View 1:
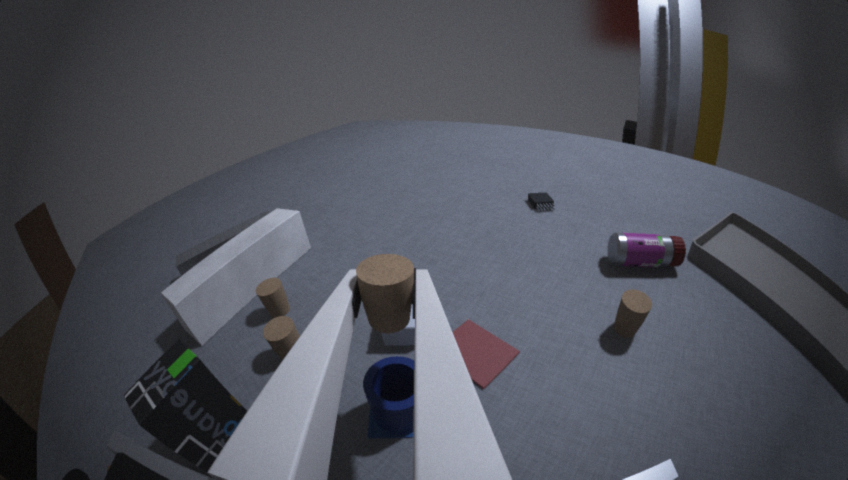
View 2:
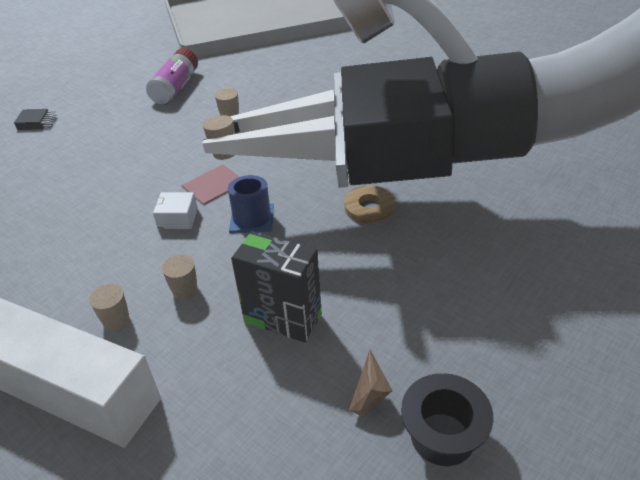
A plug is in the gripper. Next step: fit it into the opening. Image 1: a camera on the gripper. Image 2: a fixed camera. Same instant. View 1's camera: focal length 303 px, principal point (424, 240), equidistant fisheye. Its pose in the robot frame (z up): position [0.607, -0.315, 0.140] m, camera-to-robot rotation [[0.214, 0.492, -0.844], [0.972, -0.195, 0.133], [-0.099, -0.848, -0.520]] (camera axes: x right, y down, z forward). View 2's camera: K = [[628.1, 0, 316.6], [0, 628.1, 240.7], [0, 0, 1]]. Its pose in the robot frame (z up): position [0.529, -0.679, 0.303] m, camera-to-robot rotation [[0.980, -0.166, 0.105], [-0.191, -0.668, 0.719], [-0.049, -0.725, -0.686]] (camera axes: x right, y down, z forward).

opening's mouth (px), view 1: (395, 381)
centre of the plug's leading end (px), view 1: (389, 318)
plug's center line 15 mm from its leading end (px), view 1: (386, 288)
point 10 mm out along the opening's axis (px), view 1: (393, 369)
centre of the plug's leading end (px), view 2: (225, 153)
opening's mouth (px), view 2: (247, 186)
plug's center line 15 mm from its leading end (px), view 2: (220, 134)
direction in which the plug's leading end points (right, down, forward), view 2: [0.12, 0.79, 0.61]
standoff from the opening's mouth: 27 mm
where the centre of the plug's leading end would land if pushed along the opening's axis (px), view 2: (230, 187)
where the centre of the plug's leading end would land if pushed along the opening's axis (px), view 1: (395, 359)
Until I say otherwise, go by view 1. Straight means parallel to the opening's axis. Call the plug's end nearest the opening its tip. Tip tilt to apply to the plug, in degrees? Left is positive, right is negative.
-2°
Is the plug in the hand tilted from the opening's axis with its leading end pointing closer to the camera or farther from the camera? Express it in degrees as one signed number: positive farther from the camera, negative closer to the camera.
-4
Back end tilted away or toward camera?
away
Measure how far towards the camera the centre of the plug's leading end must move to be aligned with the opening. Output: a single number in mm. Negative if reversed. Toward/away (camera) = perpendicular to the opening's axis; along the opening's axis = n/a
12
